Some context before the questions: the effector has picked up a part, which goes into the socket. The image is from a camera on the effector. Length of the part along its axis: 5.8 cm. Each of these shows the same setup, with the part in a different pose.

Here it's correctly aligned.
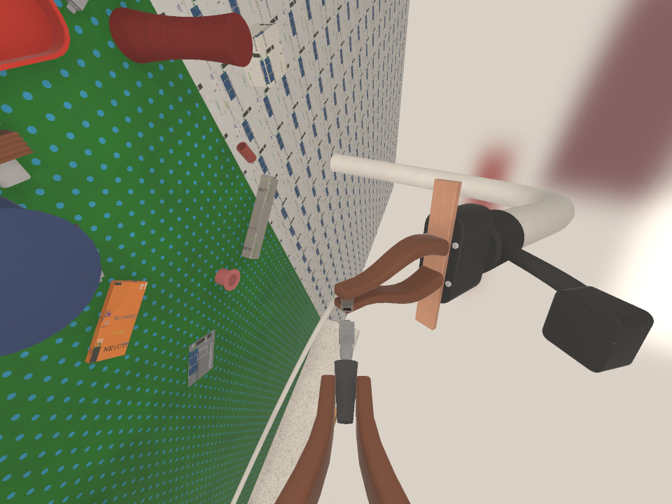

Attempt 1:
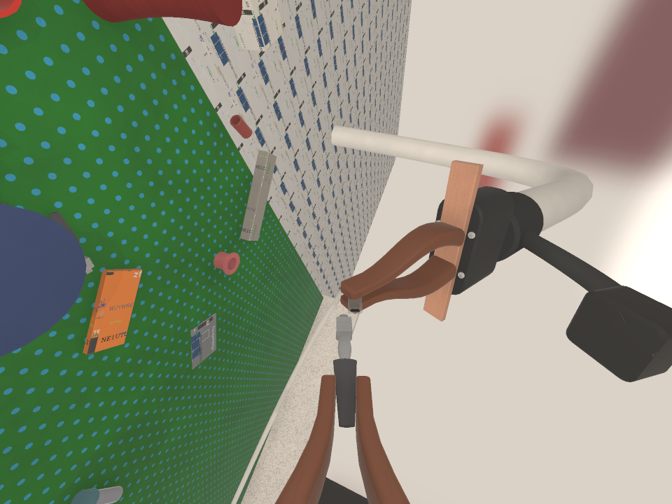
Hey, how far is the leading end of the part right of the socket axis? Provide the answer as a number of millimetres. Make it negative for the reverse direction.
-6.3
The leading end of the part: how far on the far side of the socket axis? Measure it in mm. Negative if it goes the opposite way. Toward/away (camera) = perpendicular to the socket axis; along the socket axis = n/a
+3.1
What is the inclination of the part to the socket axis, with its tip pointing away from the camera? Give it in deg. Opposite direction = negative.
-1
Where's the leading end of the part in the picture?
[343, 315]

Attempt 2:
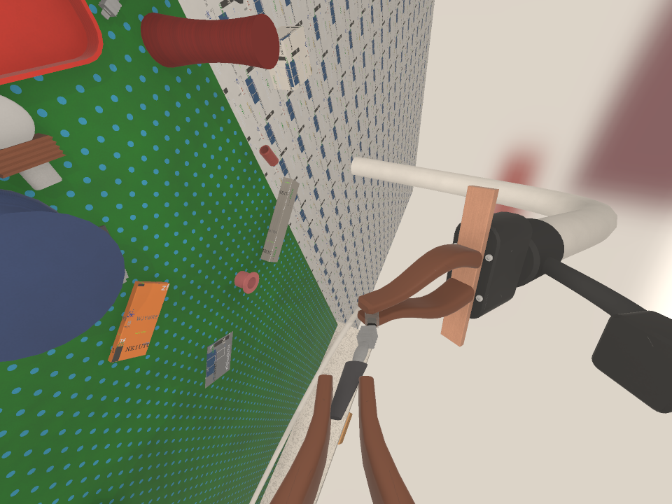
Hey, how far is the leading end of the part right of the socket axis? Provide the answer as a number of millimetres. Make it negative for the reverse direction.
0.0
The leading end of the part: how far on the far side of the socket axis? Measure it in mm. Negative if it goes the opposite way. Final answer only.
0.0
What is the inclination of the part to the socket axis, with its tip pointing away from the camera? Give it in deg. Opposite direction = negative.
+3
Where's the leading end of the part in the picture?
[371, 326]

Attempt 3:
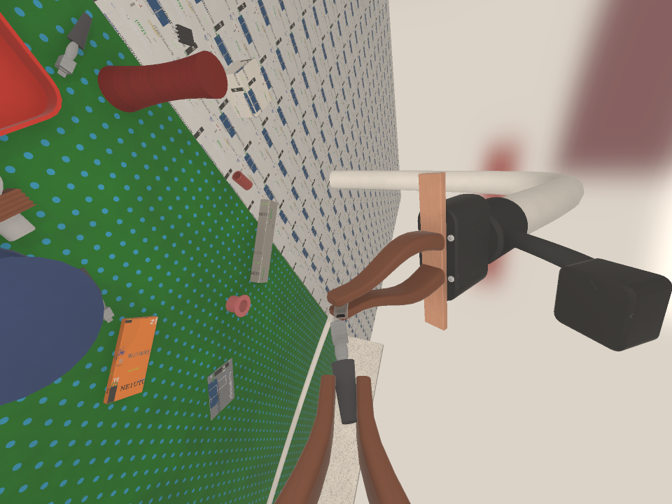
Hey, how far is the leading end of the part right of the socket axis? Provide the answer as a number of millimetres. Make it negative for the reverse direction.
-1.4
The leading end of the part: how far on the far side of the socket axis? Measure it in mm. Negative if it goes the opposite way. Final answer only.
-0.2
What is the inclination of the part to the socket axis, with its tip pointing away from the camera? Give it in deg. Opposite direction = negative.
-3
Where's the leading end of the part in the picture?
[337, 320]

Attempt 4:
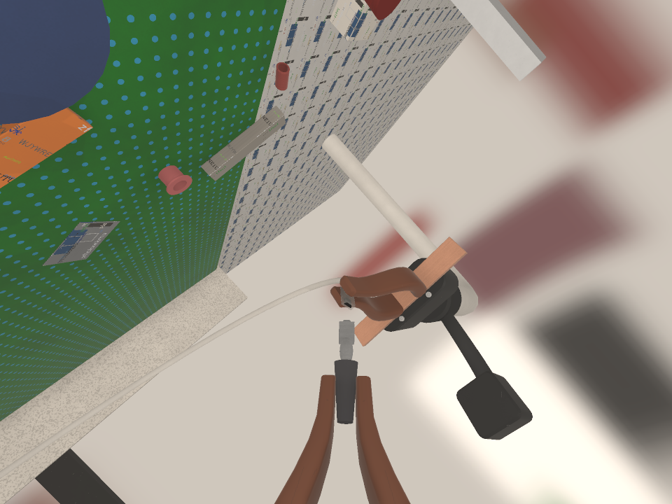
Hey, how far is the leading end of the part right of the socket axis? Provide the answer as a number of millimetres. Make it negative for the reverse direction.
-1.7
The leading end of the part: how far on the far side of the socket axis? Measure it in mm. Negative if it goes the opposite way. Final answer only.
+0.2
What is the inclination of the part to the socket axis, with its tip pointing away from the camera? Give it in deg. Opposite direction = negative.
+3
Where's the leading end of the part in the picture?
[346, 320]

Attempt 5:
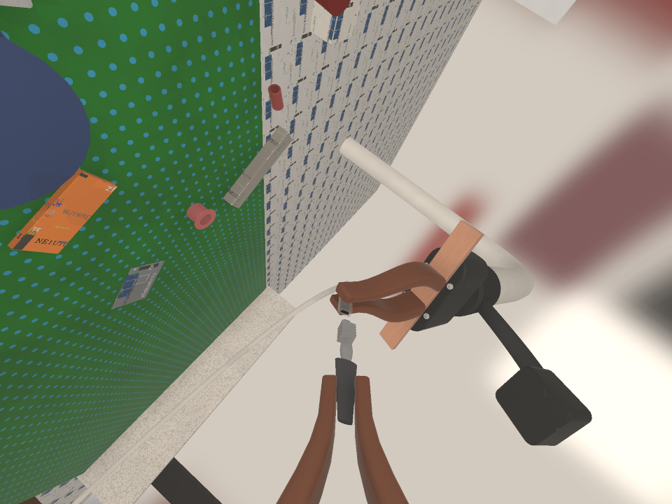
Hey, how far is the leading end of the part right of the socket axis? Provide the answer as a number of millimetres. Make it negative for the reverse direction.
+1.4
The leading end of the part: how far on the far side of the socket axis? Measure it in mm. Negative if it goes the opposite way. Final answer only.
+0.2
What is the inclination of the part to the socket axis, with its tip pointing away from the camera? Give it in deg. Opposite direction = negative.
+3
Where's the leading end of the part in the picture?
[346, 320]

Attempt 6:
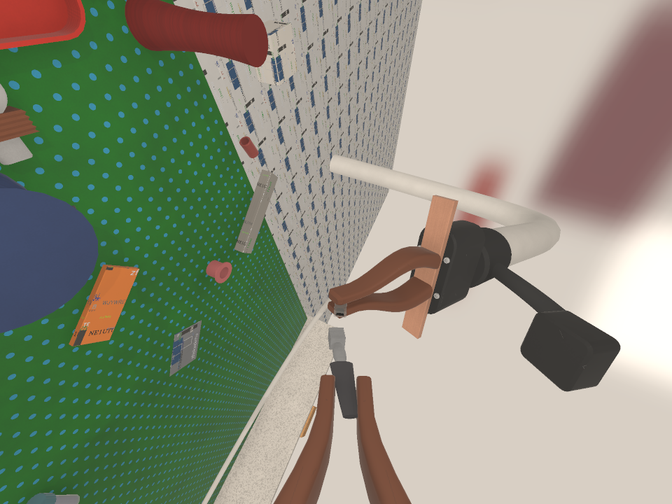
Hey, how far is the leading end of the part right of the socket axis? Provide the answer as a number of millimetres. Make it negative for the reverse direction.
-2.5
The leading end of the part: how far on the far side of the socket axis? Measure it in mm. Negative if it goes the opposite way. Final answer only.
-1.6
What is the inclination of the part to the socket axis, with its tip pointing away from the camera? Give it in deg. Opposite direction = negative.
+8
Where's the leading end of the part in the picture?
[334, 328]

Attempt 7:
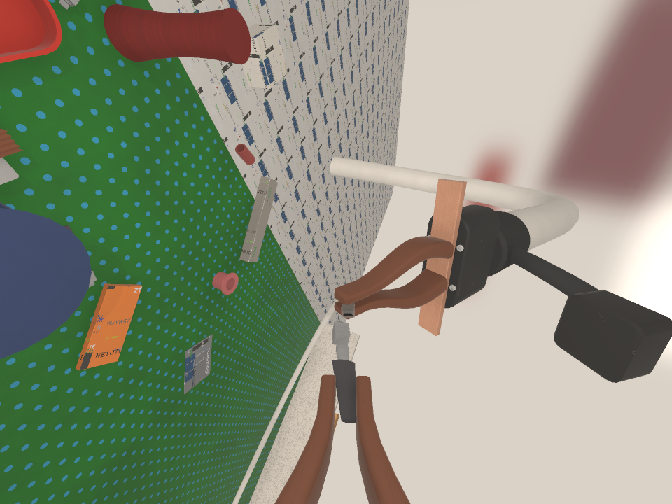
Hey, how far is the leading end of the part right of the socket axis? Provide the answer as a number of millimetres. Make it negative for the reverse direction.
-4.4
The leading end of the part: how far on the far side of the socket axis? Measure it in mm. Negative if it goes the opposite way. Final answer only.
+3.1
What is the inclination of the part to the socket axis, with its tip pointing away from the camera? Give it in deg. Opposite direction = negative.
+1
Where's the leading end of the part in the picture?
[339, 322]
